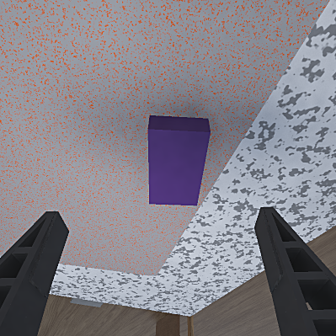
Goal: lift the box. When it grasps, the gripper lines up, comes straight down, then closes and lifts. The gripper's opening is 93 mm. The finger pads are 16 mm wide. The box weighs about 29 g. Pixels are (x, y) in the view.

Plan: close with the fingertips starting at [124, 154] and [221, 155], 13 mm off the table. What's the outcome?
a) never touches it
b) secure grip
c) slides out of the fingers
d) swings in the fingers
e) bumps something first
b
